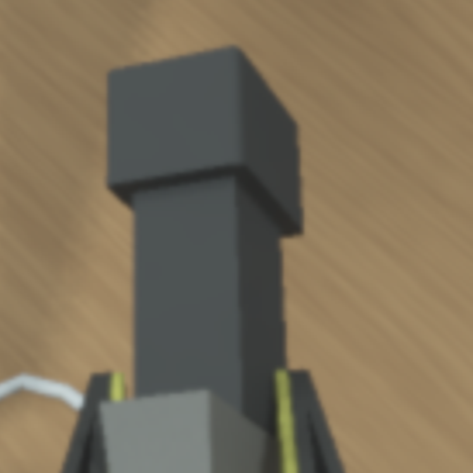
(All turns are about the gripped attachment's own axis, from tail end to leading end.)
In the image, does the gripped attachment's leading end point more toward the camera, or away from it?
away

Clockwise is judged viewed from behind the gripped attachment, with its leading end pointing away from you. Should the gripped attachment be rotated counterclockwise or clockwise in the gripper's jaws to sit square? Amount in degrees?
20° clockwise
